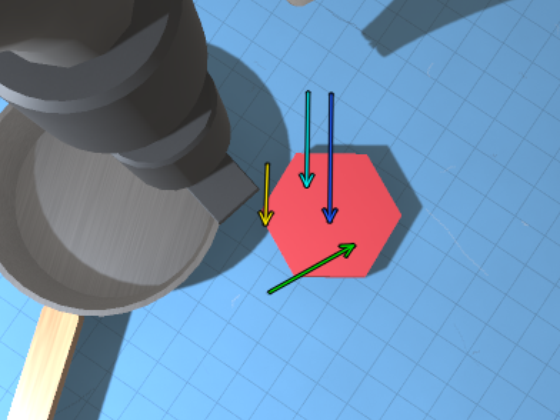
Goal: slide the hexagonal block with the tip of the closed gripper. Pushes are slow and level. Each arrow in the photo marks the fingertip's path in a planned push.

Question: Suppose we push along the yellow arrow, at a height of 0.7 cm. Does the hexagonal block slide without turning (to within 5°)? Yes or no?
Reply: No

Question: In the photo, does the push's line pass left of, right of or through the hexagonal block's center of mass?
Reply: Left of it

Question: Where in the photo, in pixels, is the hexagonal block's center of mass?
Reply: [330, 215]

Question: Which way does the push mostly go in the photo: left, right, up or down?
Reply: down

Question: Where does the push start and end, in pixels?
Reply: From [267, 164] to [265, 224]
